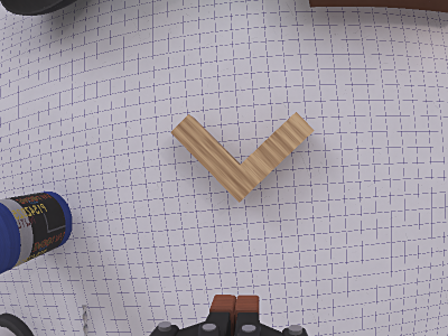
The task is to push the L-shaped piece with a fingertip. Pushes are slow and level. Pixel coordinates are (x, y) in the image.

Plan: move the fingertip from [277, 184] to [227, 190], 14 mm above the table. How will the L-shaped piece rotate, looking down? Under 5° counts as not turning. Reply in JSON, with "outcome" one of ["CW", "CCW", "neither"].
{"outcome": "CW"}
